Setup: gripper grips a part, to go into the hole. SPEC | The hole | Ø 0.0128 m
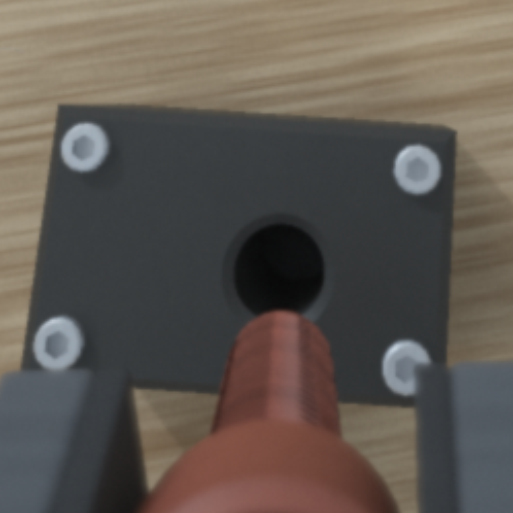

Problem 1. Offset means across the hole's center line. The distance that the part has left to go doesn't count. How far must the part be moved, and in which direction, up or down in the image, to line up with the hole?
6 mm up

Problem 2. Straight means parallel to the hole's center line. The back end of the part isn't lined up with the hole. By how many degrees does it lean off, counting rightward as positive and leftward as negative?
+5°

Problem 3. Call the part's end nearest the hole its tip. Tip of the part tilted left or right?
Left

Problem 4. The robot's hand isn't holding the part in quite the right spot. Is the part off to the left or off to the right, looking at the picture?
It's off to the right.

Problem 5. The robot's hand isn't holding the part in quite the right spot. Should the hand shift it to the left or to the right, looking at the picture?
It should shift it to the left.

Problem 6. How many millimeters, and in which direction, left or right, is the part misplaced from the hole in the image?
3 mm, right
